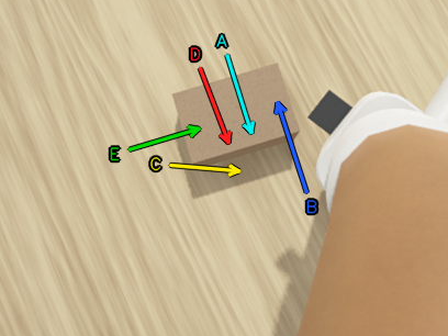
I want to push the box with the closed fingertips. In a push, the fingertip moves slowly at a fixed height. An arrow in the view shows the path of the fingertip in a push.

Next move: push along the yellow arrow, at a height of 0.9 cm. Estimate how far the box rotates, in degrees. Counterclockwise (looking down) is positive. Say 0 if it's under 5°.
33
